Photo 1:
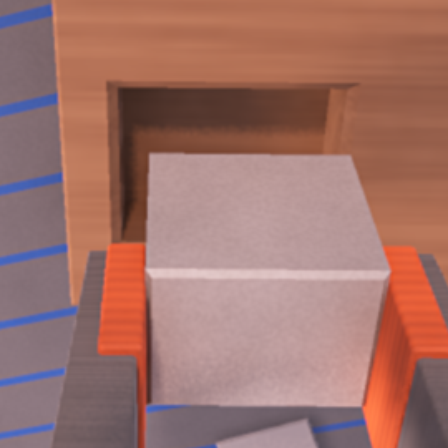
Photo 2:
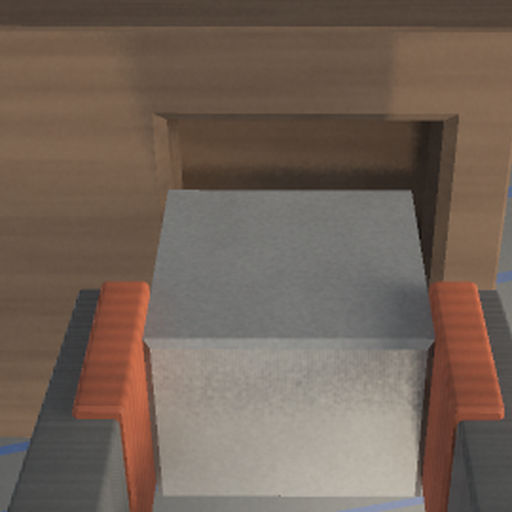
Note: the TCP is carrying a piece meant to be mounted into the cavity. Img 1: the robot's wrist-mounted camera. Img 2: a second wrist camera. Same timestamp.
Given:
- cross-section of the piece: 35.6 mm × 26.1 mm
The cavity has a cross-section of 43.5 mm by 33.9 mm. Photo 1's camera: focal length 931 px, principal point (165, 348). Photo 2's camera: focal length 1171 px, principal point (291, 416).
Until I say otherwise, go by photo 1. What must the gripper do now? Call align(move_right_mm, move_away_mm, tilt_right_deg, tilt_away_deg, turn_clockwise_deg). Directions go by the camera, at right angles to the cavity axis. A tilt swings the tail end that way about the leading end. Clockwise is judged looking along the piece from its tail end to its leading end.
align(-2.2, -1.5, 0, 0, 0)
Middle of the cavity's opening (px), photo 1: (228, 174)
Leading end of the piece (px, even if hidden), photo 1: (245, 216)
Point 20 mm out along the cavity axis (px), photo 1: (234, 225)
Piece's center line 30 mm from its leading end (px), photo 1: (257, 309)
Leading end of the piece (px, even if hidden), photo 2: (289, 263)
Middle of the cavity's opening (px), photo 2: (304, 221)
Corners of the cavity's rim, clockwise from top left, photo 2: (165, 125), (445, 126), (428, 308), (178, 307)
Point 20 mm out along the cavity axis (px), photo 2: (305, 287)
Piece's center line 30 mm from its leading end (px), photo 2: (289, 381)
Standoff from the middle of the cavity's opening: 14.8 mm
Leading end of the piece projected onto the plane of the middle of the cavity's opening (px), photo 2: (290, 215)
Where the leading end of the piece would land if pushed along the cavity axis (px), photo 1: (240, 179)
